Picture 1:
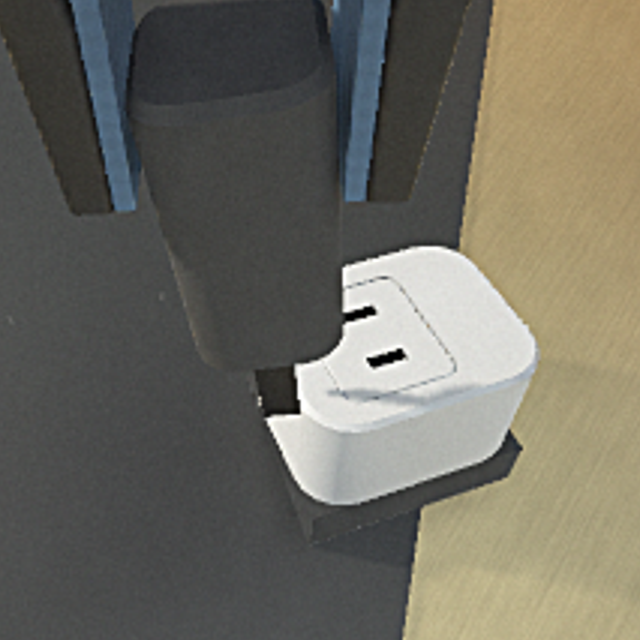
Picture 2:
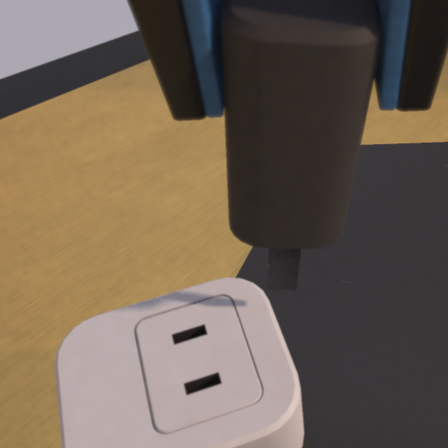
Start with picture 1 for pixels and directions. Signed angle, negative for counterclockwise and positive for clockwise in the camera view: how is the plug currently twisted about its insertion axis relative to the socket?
19°
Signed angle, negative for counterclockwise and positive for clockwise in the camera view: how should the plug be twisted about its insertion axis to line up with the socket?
-19°
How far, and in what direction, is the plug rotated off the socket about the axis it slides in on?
19 degrees clockwise
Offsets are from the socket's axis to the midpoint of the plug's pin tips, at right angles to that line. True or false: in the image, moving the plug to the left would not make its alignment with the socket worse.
False
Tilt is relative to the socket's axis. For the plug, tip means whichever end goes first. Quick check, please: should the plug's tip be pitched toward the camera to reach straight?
Yes
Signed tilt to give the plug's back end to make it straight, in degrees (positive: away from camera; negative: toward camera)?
+3°
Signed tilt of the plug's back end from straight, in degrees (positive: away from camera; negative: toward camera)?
-3°
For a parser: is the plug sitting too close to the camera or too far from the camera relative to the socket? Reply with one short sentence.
It is too close to the camera.
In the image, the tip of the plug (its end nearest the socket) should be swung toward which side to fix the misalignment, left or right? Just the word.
left
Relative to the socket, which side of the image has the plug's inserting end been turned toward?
Right
